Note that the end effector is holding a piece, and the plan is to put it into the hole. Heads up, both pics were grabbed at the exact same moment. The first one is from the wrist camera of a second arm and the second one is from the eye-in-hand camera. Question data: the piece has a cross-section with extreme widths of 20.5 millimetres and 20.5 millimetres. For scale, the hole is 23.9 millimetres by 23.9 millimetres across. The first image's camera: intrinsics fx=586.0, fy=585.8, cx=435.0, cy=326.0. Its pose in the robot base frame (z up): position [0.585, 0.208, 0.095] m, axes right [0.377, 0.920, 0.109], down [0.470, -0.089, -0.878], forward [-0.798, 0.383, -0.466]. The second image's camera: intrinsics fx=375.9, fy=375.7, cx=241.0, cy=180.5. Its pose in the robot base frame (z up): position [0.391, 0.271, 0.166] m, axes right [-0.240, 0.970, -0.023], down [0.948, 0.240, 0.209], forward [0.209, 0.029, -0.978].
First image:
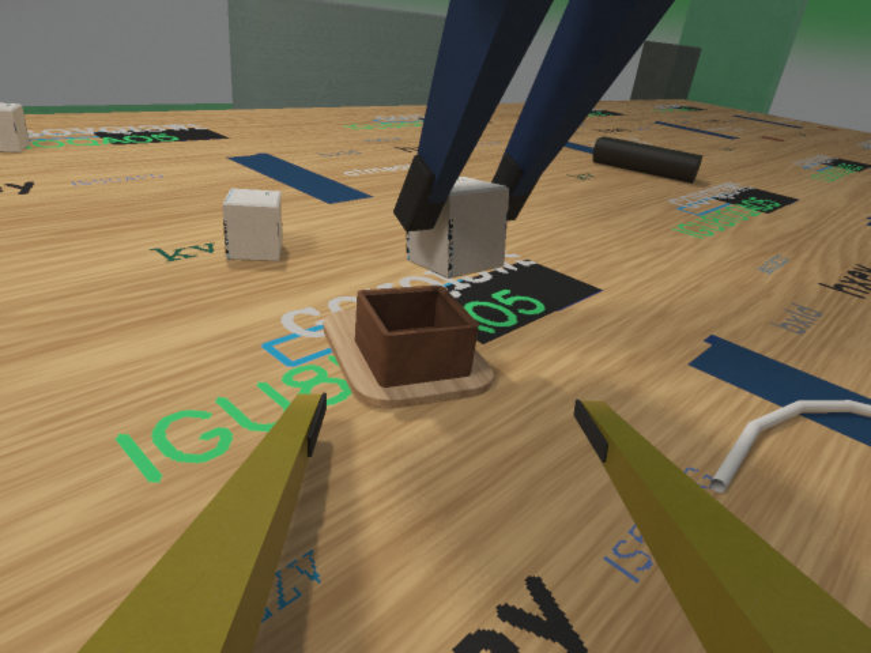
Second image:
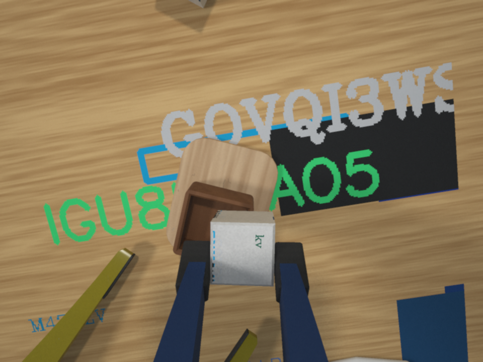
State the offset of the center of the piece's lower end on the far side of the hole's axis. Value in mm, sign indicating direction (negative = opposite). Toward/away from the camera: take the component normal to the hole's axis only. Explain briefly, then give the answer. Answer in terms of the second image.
The second image: leading end at (244, 237), hole at (212, 230)
The first image: leading end at (454, 264), hole at (416, 307)
Let g be the gap along the axis, d the offset away from the second image's camera, and s the offset to the right in the second image
s ≈ 12.9 mm
In the second image it looks -0.6 mm out along the axis: 0.35 g + 0.93 d - 0.11 s = -0.6
In the first image it looks 13.8 mm out along the axis: 0.9 g - 0.39 d + 0.21 s = 13.8
Solving: g = 10.9 mm, d = -3.2 mm
Answer: -3.2

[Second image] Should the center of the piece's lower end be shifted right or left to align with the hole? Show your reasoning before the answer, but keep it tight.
Leading end at (244, 237), hole at (212, 230)
Gap along the axis ≈ 11.0 mm
Pushed straight in, it lands at (245, 227)
Its miss has a component of 31.6 px right
Scale that way ≈ 2.44 px/mm
Offset = 31.6 / 2.44 = 13.0 mm
Answer: Left

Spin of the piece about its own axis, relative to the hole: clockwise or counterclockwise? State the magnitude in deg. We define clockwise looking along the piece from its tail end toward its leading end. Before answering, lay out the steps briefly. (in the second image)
Across its leading end, its midline runs from (220, 236) to (269, 238)
Matched to the hole, that would run from (220, 231) to (269, 243)
So it's rolled about 13° counterclockwise
Answer: Counterclockwise, 13 degrees

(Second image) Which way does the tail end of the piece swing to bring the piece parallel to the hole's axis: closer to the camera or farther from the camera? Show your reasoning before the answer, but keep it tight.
Leading end at (244, 237)
20 mm back along its center line: (242, 251)
If it were straight, that would be at (244, 259)
The difference has a component of 6.6 px closer to the camera
At about 2.86 px/mm, that's 6.6 / 2.86 = 2.3 mm
Its tail end leans asin(2.3 / 20) = 7° that way, so its leading end points farther from the camera
Answer: Farther

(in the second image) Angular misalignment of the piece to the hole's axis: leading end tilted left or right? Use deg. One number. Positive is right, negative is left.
2

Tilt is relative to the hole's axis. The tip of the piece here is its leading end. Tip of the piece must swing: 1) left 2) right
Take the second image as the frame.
1
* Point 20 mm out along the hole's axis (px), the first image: (423, 242)
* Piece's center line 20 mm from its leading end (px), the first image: (456, 196)
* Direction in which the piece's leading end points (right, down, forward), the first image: [-0.02, 0.92, 0.39]
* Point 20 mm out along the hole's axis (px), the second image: (207, 248)
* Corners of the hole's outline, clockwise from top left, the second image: (190, 195), (248, 209), (234, 263), (178, 249)
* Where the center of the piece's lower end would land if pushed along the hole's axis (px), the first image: (450, 298)
